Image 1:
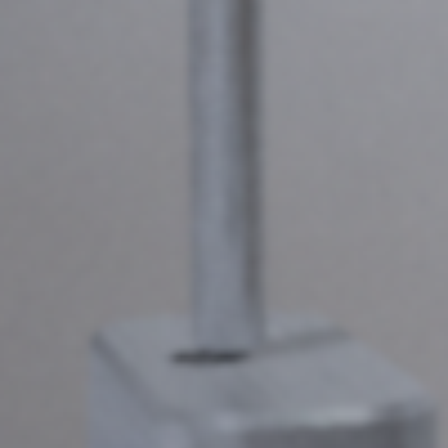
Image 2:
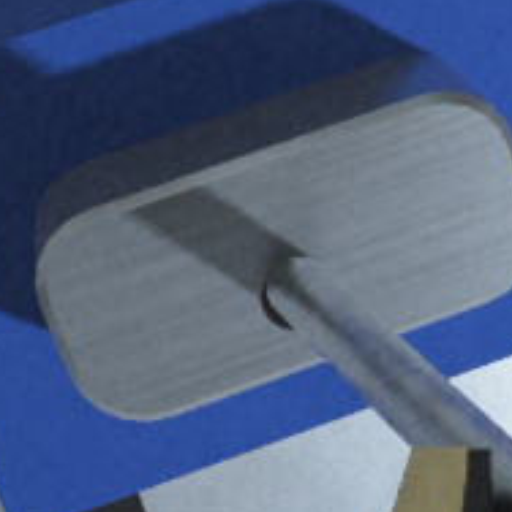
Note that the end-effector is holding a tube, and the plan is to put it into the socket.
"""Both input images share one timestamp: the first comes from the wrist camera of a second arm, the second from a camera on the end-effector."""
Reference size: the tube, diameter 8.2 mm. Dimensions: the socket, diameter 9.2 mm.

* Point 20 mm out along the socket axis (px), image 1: (212, 181)
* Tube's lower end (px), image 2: (297, 287)

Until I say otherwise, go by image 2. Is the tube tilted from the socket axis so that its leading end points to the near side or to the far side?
Near side

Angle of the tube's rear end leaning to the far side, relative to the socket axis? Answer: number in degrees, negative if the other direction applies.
3
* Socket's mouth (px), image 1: (209, 357)
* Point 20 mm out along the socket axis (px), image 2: (315, 348)
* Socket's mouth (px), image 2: (295, 297)
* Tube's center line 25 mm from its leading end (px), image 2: (361, 347)
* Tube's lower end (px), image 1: (228, 338)
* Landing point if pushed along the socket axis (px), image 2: (295, 282)
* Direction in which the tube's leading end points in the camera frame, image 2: [-0.42, -0.33, 0.85]
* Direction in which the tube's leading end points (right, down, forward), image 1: [-0.04, 0.98, 0.21]

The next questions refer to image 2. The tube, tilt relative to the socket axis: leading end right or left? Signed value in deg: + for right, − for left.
-10

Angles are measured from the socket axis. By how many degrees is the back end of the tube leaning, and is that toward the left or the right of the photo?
10°, toward the right.
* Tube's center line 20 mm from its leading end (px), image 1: (227, 169)
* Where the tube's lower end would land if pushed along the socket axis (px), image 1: (228, 357)

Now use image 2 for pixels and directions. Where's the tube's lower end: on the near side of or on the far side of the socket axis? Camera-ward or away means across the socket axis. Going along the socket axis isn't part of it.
Near side

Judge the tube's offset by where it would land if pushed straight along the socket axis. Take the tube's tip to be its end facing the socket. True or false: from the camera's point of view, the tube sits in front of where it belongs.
True
